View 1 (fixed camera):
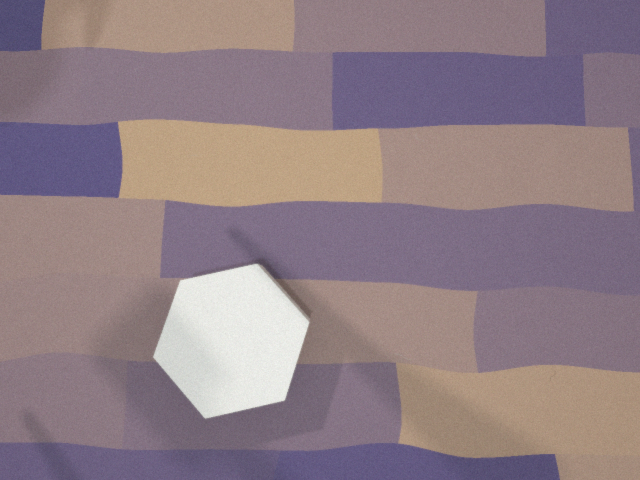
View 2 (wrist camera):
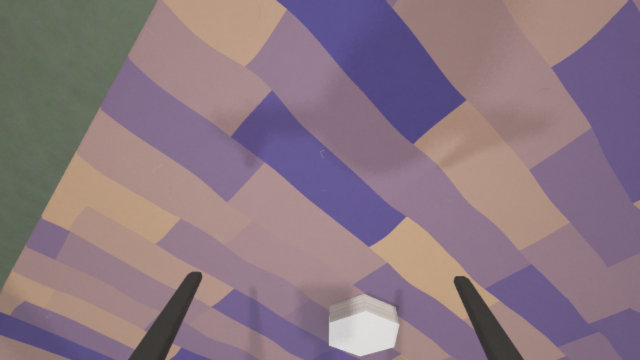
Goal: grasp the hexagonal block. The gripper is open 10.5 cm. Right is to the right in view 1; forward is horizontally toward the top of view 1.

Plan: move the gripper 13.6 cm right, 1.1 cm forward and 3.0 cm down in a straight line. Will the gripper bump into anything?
No
